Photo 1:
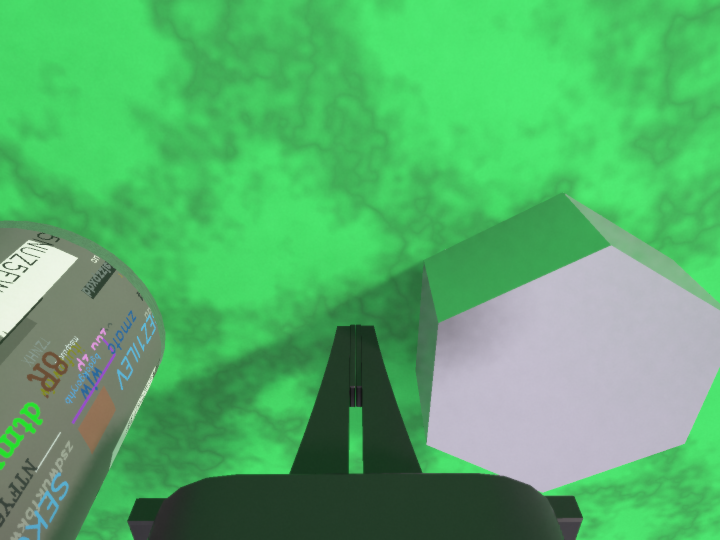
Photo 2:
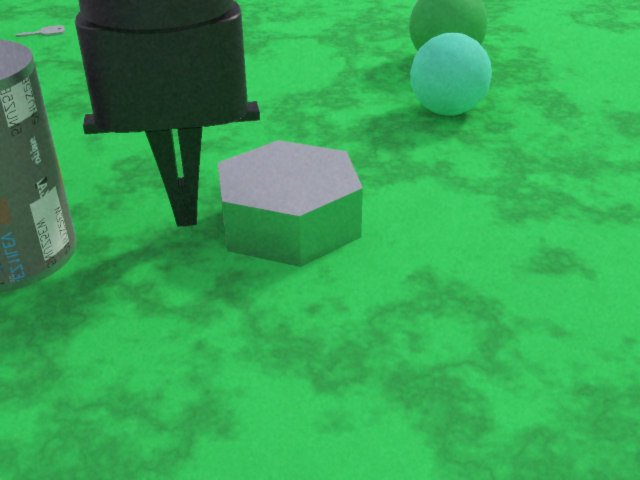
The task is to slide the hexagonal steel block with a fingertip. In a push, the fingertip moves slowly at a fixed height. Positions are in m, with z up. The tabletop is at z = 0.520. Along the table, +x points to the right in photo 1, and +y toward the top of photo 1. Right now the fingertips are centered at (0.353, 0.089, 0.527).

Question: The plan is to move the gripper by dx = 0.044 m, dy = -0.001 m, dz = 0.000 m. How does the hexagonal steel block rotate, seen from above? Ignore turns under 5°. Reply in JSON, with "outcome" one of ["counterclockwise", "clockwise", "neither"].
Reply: {"outcome": "neither"}

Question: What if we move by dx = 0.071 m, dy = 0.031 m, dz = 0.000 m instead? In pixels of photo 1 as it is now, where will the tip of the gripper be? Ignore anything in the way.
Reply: (600, 246)

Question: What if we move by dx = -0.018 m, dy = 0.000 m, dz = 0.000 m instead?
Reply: (298, 334)

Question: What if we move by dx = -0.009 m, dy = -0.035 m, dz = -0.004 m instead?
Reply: (332, 407)

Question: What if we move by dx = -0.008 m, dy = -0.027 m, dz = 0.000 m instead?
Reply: (332, 397)

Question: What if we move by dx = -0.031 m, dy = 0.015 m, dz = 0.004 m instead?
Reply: (250, 300)
